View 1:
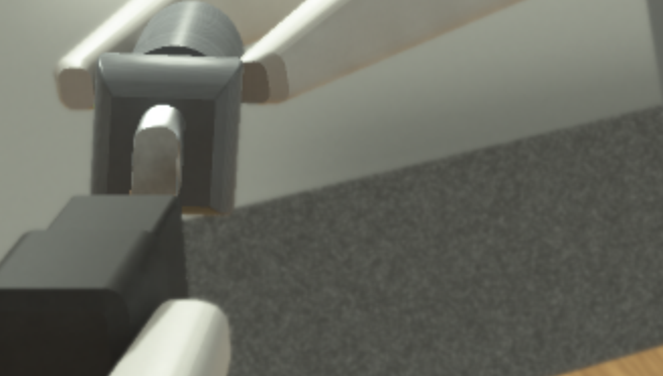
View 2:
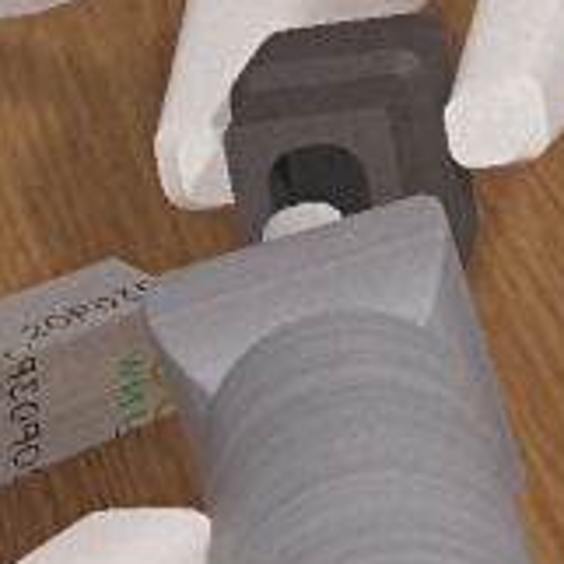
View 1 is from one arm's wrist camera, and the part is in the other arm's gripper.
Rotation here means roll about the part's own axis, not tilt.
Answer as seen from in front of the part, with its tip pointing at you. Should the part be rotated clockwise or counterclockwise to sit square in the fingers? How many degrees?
Counterclockwise, 11°

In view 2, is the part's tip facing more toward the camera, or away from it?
Away

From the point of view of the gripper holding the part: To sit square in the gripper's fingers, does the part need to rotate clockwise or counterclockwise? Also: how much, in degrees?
Clockwise, 11°
